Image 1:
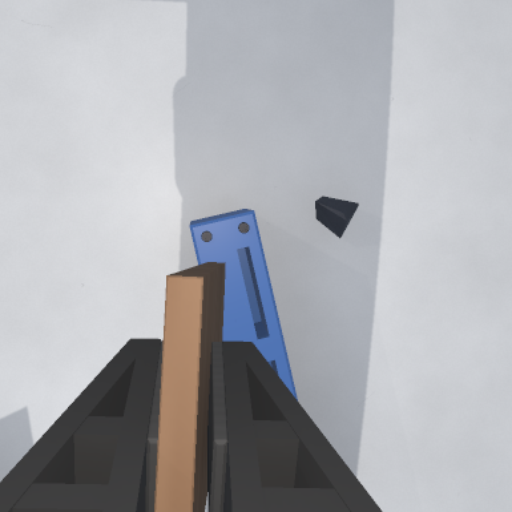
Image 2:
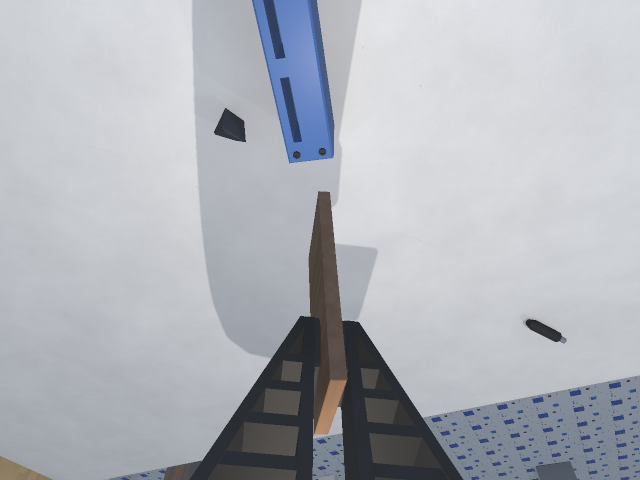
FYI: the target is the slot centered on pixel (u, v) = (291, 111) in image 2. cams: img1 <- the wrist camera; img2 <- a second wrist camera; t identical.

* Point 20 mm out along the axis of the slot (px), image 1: (258,302)
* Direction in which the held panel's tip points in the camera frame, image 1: [0.04, 0.10, 0.99]
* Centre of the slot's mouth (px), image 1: (253,293)
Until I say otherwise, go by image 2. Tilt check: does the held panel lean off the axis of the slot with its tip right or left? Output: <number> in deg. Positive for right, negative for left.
-5
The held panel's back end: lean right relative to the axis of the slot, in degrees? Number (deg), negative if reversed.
5
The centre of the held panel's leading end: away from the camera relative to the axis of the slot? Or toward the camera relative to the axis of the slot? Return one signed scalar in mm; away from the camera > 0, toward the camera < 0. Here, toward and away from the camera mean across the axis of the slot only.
3.1
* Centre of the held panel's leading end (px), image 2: (318,227)
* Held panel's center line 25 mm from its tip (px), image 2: (321,280)
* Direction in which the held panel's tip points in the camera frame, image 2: [-0.04, -0.72, 0.69]
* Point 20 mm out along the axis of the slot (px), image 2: (288,129)
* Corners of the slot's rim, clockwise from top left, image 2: (279,78), (289,76), (302,141), (293,142)
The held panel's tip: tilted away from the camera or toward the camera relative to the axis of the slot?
Toward
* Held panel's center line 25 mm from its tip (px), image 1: (205,362)
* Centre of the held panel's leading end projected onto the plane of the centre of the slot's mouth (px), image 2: (324,122)
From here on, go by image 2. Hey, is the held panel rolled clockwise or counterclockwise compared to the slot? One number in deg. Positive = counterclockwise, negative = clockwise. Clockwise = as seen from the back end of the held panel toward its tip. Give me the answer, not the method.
-15
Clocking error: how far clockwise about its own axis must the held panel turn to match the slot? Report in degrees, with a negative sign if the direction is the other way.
-15
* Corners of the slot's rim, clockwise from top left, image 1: (236,249), (248,246), (269,336), (257,339)
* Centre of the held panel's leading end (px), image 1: (213,339)
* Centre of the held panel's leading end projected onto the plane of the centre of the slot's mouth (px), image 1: (207,282)
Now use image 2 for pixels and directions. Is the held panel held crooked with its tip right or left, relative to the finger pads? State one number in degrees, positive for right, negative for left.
-5
